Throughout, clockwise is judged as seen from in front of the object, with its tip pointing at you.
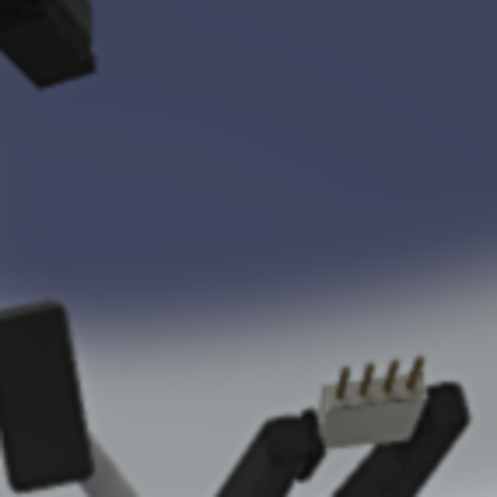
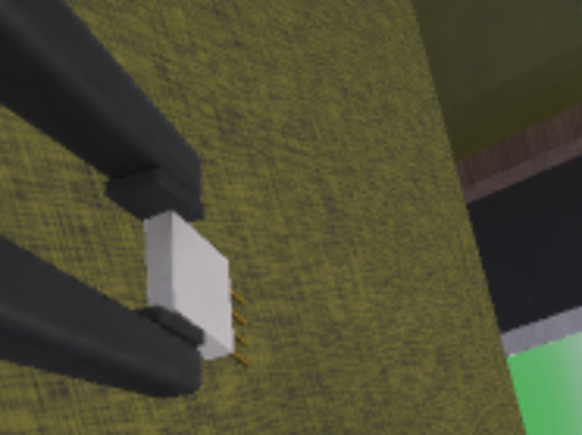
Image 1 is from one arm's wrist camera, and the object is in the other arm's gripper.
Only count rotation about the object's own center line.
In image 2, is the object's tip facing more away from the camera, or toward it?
Away

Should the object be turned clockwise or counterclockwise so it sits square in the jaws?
Counterclockwise
